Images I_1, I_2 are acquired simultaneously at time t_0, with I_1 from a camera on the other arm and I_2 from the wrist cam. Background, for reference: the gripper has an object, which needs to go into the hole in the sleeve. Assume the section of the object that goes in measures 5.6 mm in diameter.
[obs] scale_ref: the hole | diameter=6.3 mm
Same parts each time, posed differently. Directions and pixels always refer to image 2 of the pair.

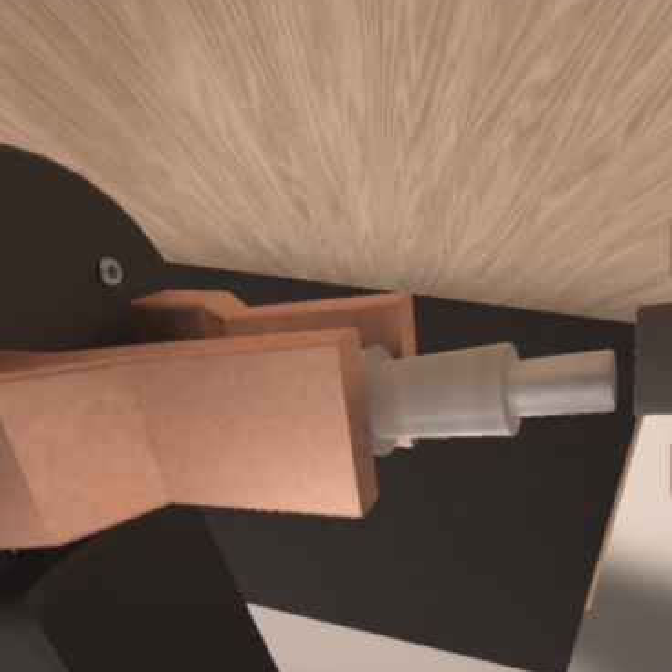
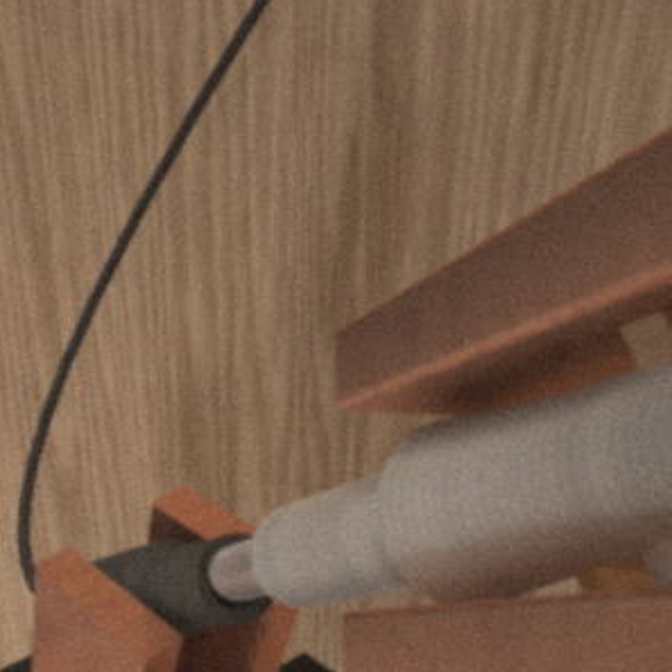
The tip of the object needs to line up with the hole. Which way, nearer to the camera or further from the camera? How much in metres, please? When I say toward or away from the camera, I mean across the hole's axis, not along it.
further, 0.0017 m
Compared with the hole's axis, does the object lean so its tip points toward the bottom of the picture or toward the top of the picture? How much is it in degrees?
down, 3 deg
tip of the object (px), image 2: [234, 573]
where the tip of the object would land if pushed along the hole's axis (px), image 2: [223, 575]
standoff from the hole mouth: 0.0015 m

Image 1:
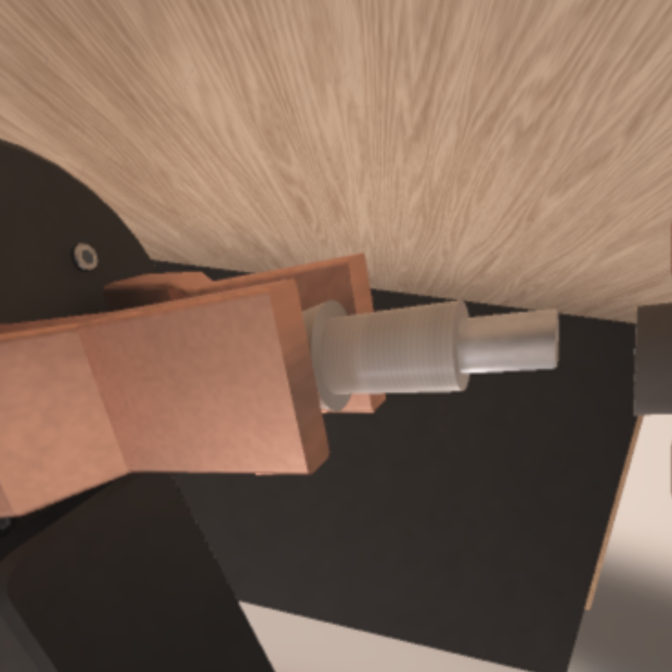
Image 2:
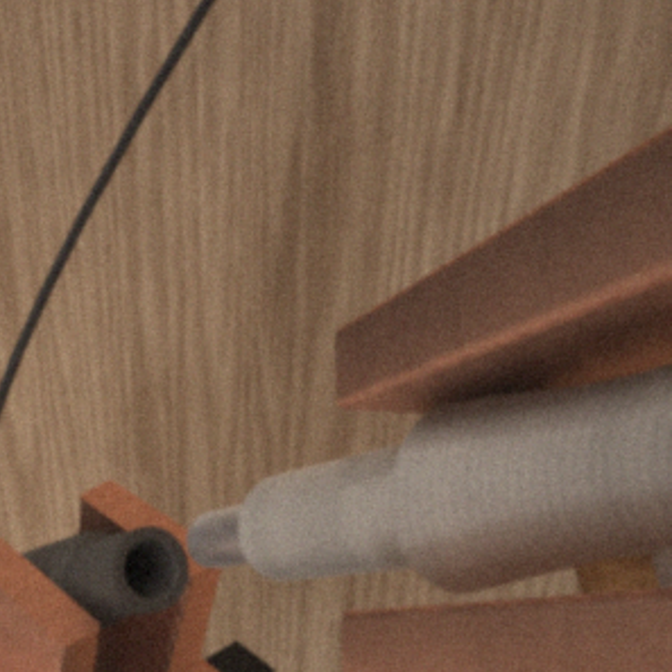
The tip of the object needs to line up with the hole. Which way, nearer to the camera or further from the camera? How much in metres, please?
nearer, 0.0024 m
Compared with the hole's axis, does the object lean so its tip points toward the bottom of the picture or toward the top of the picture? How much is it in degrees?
up, 3 deg
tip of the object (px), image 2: [209, 540]
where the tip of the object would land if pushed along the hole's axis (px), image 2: [167, 550]
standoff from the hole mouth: 0.0062 m
